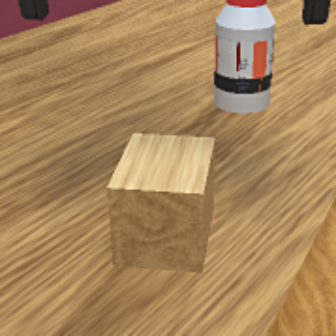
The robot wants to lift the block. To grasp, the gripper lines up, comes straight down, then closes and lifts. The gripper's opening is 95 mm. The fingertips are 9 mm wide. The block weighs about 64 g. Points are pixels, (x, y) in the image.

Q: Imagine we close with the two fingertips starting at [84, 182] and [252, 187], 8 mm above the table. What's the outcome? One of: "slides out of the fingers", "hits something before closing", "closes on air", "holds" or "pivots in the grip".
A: closes on air
